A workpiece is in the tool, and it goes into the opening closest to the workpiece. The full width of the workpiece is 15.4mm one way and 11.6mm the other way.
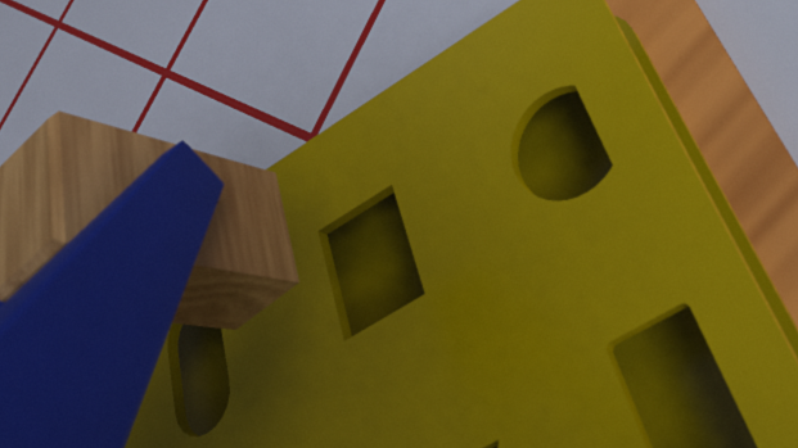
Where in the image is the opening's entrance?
(368,260)
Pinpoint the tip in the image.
(261,250)
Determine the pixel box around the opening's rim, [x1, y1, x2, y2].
[317, 184, 425, 341]
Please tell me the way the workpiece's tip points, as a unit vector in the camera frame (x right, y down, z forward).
[0.59, 0.29, 0.75]
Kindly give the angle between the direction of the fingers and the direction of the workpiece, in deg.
54
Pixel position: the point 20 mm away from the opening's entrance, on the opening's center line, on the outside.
(274,227)
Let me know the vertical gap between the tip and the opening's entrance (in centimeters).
2.4
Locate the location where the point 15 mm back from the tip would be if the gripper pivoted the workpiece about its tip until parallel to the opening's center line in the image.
(164,219)
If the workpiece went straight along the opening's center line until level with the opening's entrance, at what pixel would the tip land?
(378,288)
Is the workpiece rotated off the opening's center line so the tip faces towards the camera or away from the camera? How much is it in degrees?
6 degrees towards
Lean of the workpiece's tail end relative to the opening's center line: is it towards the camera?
no
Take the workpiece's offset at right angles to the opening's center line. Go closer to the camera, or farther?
Farther.
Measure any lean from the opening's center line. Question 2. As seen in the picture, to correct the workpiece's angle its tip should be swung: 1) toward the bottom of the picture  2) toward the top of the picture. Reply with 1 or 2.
1
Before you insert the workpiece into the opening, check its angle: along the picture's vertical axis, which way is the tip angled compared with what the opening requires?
Up
